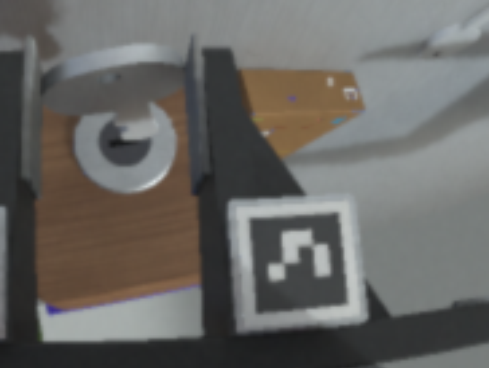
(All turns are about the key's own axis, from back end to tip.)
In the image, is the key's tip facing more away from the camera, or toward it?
Away
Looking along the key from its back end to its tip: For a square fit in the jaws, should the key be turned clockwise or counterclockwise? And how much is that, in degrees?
9.1 degrees clockwise
